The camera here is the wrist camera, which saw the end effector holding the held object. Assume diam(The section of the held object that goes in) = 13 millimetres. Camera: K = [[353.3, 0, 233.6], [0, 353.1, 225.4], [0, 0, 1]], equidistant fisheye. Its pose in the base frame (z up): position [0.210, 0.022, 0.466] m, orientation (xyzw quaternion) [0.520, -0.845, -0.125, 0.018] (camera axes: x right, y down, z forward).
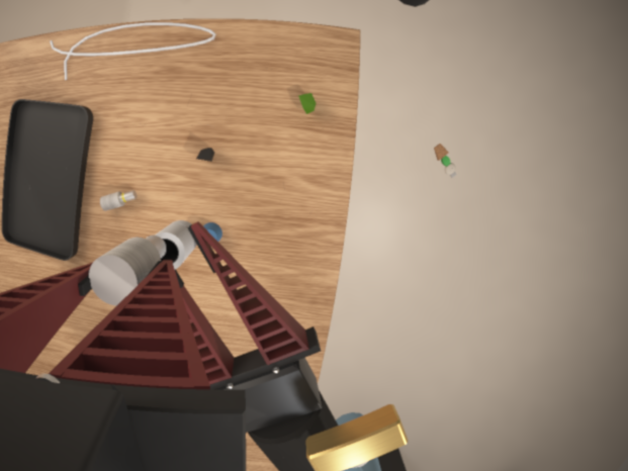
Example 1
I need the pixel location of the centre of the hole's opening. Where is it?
x=165, y=251
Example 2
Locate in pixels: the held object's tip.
x=154, y=246
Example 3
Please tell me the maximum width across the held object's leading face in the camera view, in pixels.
24
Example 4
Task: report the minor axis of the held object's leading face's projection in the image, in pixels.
21
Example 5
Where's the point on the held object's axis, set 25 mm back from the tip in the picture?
x=137, y=261
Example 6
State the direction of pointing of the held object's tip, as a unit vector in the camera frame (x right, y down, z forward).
[0.11, -0.20, 0.97]
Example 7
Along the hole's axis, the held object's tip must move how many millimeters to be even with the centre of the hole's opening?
5.5 mm
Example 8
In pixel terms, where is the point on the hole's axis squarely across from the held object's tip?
x=162, y=254
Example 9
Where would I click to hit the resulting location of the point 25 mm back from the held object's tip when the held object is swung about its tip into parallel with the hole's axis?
x=137, y=261
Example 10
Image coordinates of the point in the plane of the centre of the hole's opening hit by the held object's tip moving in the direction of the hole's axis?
x=157, y=244
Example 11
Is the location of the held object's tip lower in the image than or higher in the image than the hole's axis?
higher
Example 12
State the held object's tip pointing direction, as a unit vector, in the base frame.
[-0.03, 0.00, -1.00]
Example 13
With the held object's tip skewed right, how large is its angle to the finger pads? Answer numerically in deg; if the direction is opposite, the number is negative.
6
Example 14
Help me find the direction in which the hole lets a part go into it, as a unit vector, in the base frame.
[-0.03, 0.00, -1.00]
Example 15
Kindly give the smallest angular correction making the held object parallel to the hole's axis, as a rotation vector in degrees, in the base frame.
[0, 0, 0]
